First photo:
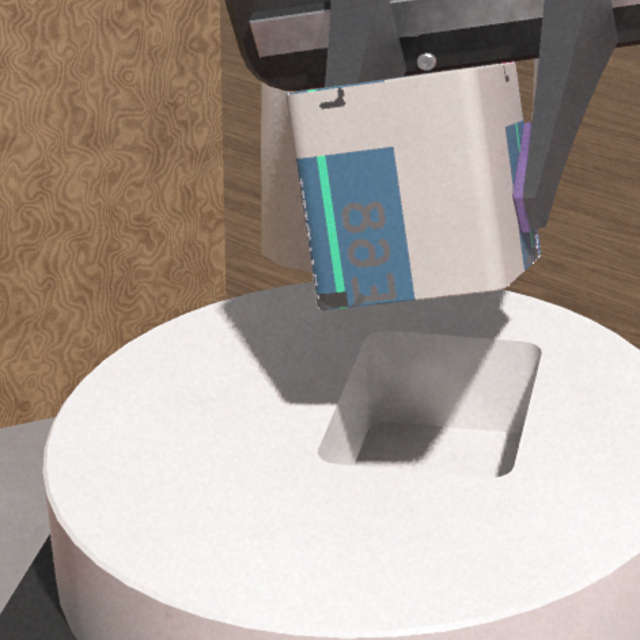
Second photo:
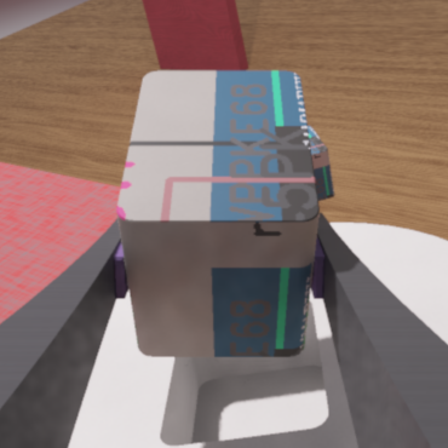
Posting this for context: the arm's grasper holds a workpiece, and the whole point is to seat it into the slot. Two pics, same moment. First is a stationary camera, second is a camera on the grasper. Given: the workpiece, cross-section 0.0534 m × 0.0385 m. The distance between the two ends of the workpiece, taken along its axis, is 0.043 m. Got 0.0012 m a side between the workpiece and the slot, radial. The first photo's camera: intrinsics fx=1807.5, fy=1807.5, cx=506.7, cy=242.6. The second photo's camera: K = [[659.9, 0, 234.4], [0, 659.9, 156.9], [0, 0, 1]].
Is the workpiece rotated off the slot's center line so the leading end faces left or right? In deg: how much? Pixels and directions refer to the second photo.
8 degrees left

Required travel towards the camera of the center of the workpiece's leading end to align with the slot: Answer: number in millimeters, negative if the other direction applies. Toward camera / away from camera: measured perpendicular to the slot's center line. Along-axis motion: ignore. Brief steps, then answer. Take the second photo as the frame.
The second photo: leading end at [222, 268], slot at [244, 362]
The first photo: leading end at [435, 281], slot at [435, 399]
Let g be the gap along the axis, d the offset away from the second photo's camera, and s the offset to the right in the second photo
s ≈ -0.2 mm
In the second photo it looks 23.8 mm out along the axis: 0.81 g + 0.58 d = 23.8
In the first photo it looks 24.5 mm out along the axis: 0.85 g - 0.53 d + 0.01 s = 24.5
Solving: g = 29.1 mm, d = 0.4 mm
Answer: 0.4

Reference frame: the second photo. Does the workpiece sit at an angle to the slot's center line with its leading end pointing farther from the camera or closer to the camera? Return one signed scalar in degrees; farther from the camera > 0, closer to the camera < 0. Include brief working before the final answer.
If it were straight, the workpiece would be seen about 62° from end-on
It's seen about 42° from end-on
Its back end leans 62 - 42 = 20° closer to the camera, so its leading end points farther from the camera
Answer: 20
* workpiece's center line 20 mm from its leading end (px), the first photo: [422, 186]
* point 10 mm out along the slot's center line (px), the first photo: [434, 359]
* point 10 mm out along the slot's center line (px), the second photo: [237, 331]
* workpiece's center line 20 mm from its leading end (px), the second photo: [221, 211]
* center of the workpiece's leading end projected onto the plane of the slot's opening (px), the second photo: [243, 361]
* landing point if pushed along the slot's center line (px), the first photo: [436, 400]
